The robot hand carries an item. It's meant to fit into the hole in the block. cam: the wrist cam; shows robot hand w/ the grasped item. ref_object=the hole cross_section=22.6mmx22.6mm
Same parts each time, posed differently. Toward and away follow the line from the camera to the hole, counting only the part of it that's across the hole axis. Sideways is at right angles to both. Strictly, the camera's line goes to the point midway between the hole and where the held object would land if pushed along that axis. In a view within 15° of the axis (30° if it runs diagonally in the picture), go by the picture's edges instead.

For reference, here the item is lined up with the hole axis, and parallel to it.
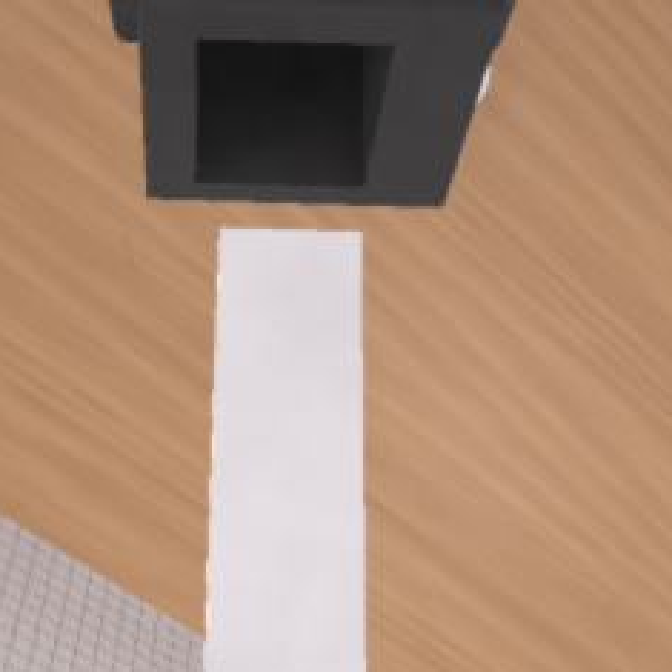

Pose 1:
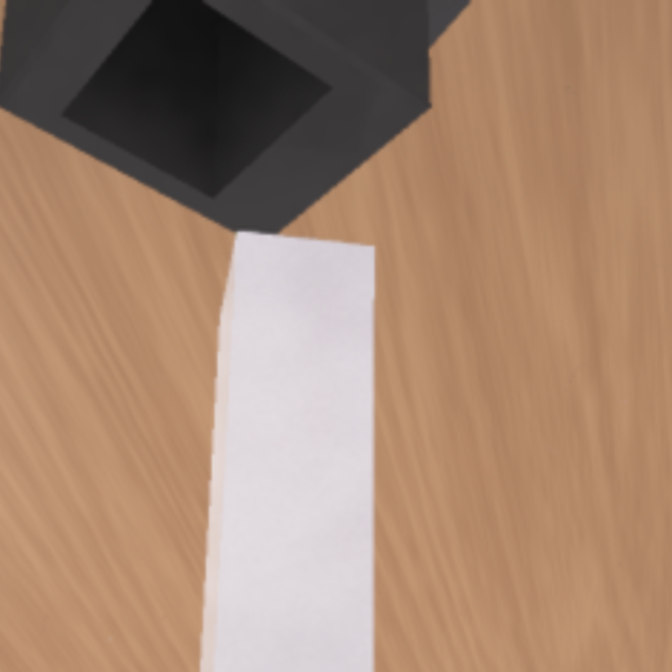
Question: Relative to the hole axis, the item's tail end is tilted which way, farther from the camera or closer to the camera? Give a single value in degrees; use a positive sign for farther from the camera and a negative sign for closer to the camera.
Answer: -2
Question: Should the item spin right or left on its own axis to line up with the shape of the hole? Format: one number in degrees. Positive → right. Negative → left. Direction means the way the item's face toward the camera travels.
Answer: 30
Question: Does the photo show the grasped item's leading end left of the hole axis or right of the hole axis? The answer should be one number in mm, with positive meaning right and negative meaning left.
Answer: 12.2
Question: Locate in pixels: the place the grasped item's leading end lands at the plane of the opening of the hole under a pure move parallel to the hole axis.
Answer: (294, 165)

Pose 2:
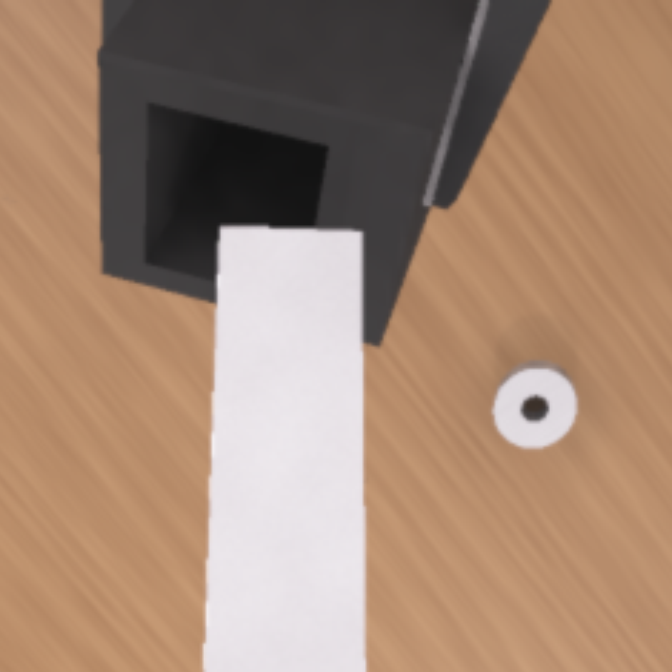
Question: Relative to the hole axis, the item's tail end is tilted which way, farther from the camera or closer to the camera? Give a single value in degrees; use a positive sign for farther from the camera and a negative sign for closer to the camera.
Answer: 11
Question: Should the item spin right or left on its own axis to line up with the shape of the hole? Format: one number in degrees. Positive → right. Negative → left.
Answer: 0
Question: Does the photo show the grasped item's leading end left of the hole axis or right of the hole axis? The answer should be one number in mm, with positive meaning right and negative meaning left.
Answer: 9.2
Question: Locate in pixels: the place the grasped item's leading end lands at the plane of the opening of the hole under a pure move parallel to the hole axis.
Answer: (312, 208)

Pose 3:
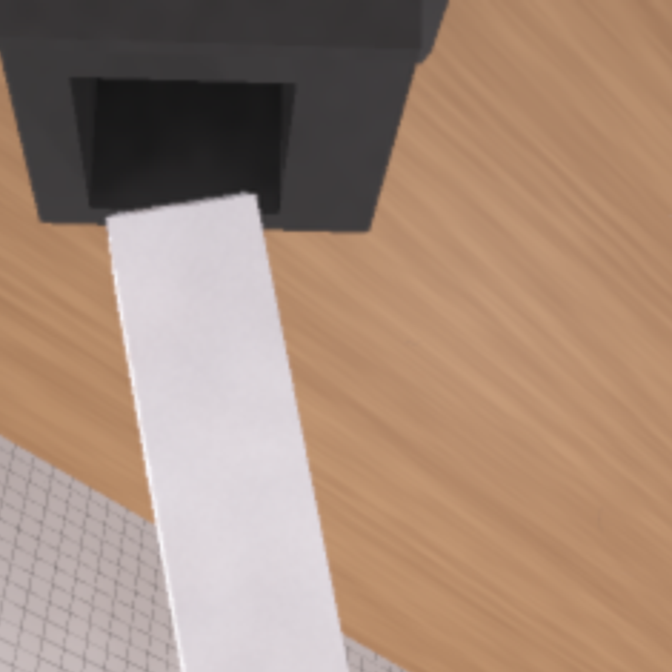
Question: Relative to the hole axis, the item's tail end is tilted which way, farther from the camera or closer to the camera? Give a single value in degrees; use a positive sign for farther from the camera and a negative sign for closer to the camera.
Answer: 0
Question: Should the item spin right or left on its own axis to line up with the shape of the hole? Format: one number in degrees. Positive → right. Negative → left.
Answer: 0
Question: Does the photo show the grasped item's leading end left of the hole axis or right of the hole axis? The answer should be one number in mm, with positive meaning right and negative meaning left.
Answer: 0.0
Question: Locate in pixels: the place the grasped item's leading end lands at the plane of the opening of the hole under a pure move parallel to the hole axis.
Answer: (182, 168)

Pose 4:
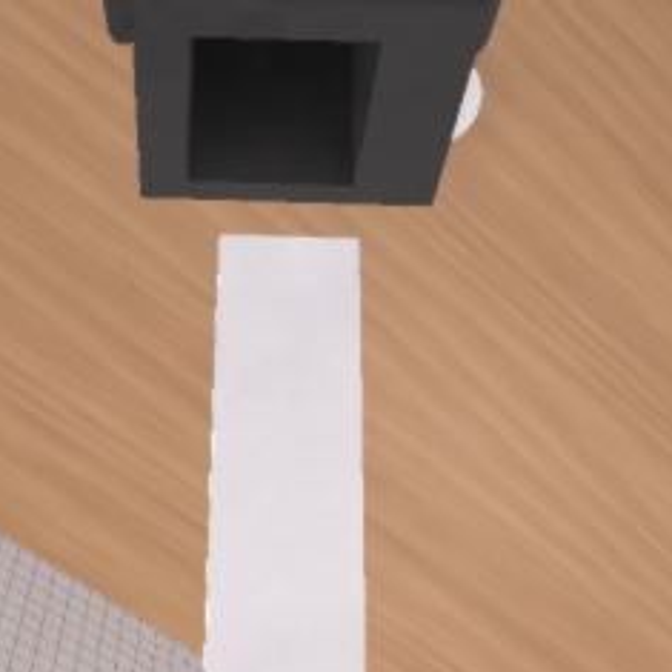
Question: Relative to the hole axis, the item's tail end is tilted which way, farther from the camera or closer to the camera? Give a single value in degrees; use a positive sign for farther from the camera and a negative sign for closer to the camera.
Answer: 0
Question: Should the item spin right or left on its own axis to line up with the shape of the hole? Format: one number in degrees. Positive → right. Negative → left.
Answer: 0
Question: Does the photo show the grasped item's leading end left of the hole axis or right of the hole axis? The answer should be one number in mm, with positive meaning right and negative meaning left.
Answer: 1.0
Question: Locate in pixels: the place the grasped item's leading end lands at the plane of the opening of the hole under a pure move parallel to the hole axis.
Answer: (285, 117)

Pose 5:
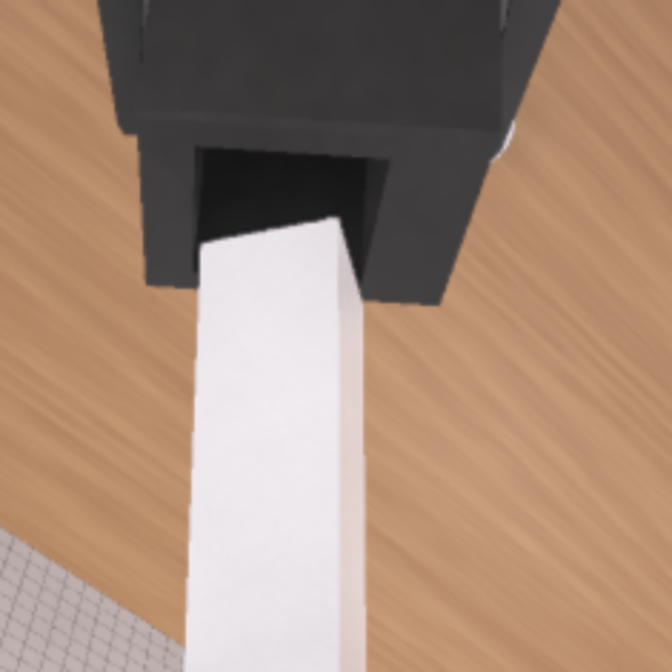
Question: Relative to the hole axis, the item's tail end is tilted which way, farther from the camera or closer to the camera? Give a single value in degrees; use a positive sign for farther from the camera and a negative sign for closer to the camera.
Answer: 0
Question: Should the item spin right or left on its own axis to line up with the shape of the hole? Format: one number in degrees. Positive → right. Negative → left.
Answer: 18
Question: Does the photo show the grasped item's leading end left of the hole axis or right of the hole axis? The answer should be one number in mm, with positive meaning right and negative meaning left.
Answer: 0.5
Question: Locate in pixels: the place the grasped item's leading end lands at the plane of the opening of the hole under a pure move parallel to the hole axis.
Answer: (289, 196)

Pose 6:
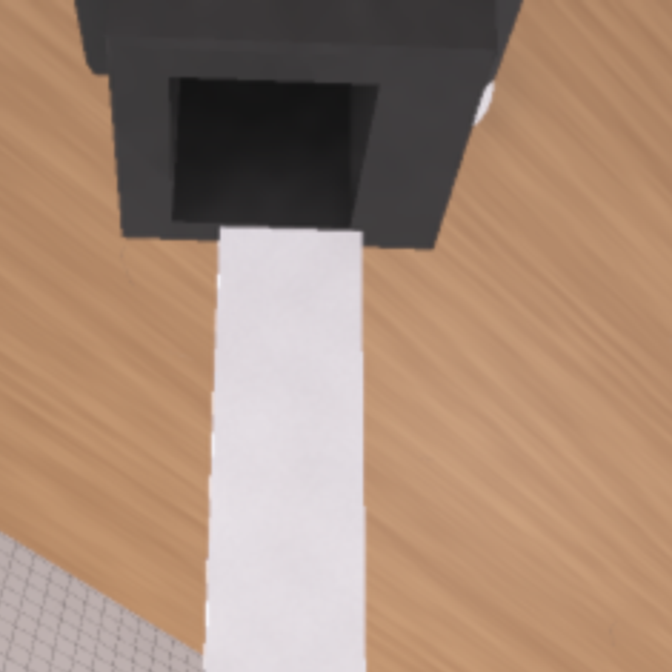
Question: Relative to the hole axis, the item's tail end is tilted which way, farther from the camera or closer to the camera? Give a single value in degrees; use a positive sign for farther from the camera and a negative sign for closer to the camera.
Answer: 0
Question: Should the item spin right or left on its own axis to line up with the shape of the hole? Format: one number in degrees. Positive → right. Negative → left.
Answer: 0
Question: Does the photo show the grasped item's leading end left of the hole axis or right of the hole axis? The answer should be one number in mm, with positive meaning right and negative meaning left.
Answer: 2.4
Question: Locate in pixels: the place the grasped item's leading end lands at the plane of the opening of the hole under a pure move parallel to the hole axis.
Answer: (286, 188)

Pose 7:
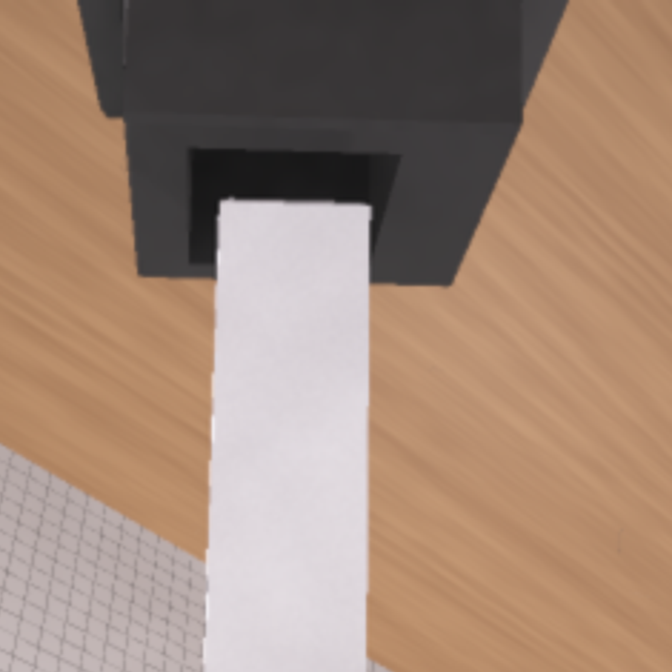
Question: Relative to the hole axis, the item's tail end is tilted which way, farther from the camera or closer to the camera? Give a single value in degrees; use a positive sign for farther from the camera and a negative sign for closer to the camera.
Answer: 0
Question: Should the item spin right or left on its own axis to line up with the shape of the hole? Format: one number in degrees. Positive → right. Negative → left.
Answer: 0
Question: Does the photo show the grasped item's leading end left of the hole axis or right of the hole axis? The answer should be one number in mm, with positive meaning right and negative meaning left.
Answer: 0.4
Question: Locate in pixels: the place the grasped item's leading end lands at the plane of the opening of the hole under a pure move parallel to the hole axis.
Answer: (289, 197)
